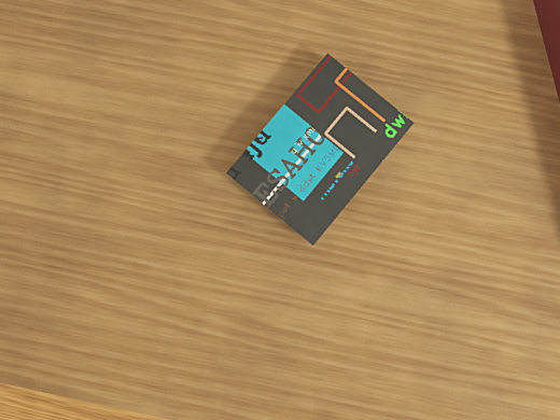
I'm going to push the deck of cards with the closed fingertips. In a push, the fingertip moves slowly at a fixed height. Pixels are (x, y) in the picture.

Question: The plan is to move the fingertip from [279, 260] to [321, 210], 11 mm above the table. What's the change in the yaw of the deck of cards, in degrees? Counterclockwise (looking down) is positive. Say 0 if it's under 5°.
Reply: 17
